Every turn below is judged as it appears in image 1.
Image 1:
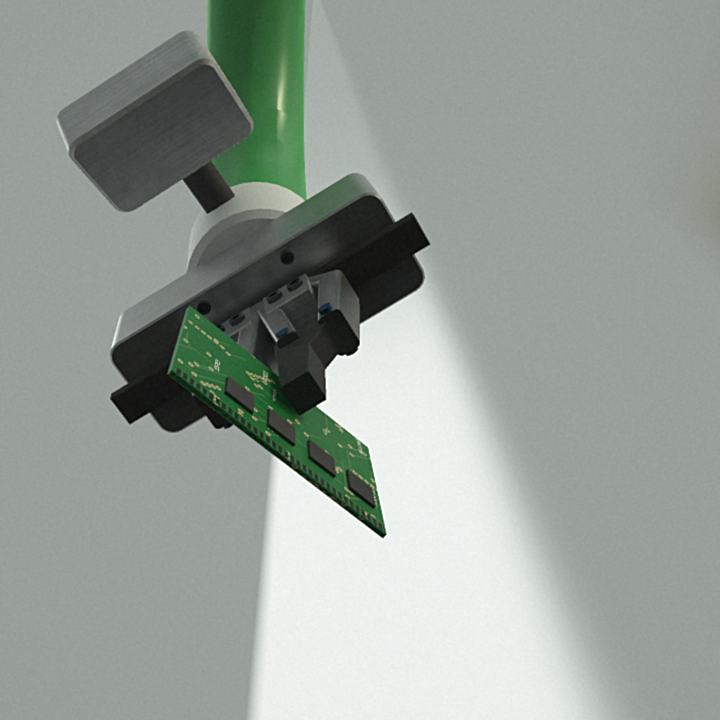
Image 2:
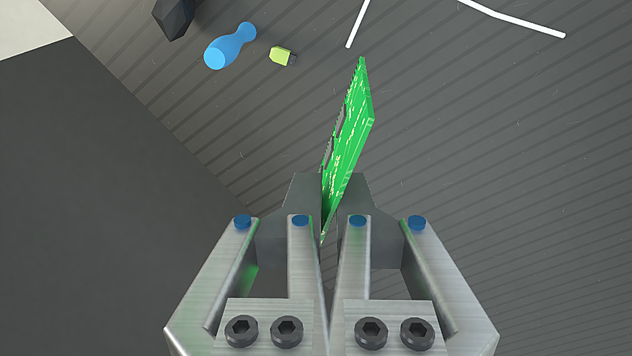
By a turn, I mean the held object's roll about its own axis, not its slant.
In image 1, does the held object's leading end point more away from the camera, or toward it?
toward
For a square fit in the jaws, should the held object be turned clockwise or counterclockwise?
clockwise
